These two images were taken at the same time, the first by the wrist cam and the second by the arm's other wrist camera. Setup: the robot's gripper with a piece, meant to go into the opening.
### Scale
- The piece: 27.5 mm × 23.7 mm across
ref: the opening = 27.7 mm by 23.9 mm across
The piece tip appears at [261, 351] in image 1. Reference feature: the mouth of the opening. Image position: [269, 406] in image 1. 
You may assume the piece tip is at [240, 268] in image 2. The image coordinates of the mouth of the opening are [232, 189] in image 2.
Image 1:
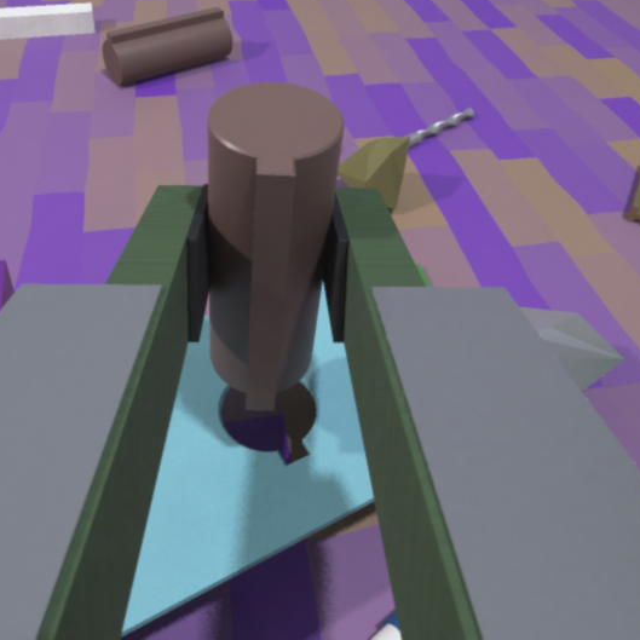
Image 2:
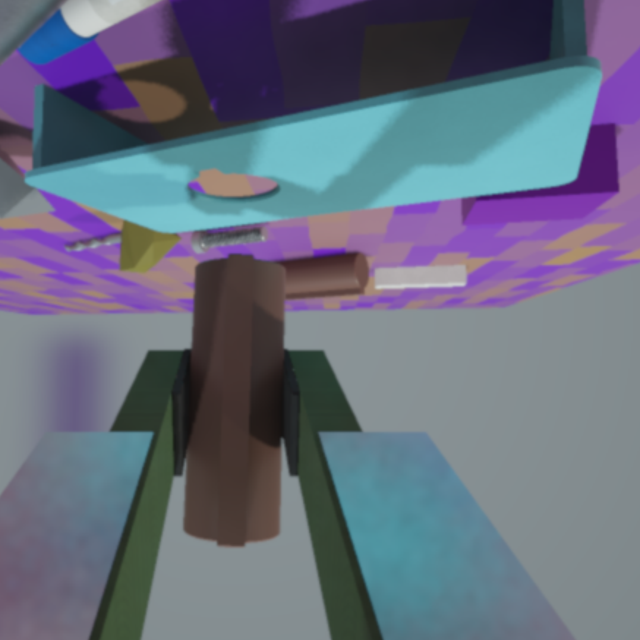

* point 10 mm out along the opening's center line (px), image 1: [269, 380]
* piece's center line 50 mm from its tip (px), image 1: [272, 185]
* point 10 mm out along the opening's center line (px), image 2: [232, 226]
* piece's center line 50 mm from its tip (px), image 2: [233, 465]
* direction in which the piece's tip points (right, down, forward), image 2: [0.03, -0.99, 0.15]
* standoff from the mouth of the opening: 21.1 mm
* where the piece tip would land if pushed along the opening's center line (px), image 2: [240, 189]
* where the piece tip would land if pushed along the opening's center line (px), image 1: [260, 407]

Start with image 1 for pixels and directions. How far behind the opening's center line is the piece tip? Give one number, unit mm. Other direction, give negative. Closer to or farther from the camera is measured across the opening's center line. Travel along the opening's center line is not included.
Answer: -0.3

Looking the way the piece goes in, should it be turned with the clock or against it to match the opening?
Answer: Against it

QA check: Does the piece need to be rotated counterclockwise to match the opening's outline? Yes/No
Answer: Yes

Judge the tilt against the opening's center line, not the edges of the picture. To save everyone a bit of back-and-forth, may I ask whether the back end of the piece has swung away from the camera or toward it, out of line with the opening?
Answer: Toward

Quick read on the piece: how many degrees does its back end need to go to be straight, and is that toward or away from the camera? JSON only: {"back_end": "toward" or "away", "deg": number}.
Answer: {"back_end": "away", "deg": 3.5}
